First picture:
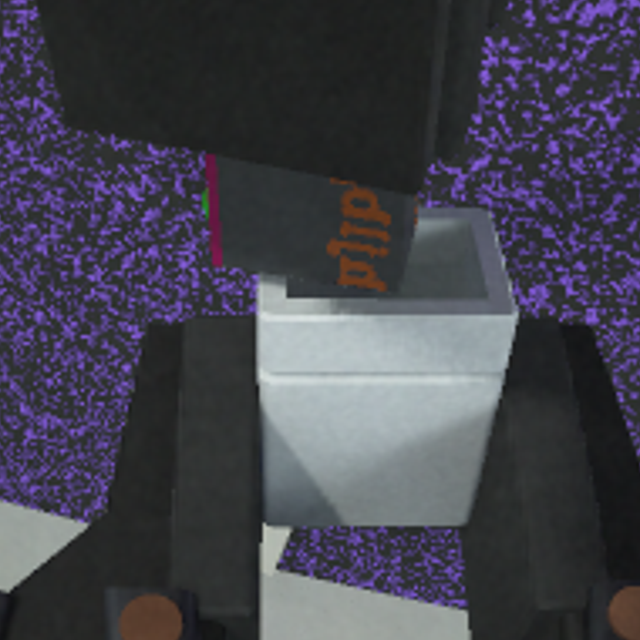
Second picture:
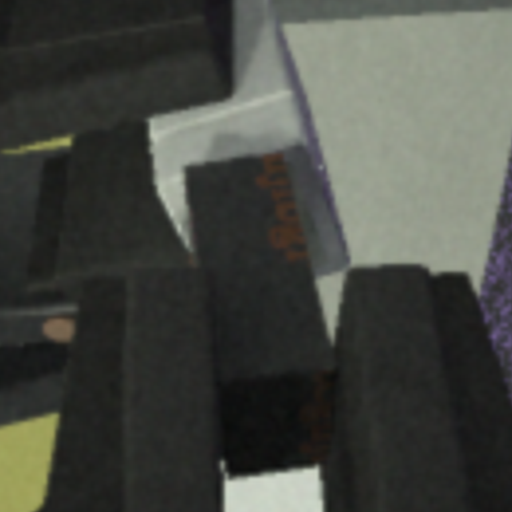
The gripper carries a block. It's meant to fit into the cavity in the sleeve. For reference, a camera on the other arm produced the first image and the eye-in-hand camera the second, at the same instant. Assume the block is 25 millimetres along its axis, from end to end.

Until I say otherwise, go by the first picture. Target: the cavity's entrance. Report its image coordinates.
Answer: (383, 256)
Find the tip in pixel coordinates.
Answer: (317, 246)
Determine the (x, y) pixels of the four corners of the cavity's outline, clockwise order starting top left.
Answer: (284, 217), (470, 219), (489, 299), (285, 298)
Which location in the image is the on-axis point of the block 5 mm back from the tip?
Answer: (318, 195)
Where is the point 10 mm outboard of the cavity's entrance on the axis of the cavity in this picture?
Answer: (392, 155)
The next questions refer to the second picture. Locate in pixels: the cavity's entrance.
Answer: (260, 230)
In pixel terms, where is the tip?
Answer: (235, 212)
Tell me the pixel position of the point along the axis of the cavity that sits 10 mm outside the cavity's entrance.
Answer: (275, 307)
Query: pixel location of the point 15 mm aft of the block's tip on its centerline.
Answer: (260, 334)
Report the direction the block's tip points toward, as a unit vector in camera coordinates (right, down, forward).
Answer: [-0.10, -0.74, 0.66]
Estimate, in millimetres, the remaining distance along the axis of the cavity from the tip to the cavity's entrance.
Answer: 2 mm
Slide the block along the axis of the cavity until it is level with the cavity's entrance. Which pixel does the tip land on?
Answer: (232, 198)
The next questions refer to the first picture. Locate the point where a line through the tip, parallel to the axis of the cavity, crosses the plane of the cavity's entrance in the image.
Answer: (316, 265)
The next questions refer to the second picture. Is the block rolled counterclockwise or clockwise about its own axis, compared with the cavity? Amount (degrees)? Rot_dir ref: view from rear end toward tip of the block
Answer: 15 degrees clockwise
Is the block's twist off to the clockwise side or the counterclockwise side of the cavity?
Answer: clockwise
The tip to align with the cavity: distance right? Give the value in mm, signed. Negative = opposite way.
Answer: 2
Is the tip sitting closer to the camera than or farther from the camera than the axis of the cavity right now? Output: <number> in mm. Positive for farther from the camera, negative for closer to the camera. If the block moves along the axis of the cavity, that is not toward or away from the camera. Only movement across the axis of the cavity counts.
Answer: -5
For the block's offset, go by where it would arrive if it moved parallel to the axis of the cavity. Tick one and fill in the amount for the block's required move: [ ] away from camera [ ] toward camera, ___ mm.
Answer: Away from camera, 5 mm
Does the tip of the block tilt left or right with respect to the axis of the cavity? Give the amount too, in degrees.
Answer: 1 degree left
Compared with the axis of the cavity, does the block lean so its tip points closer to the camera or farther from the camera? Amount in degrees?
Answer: 1 degree farther
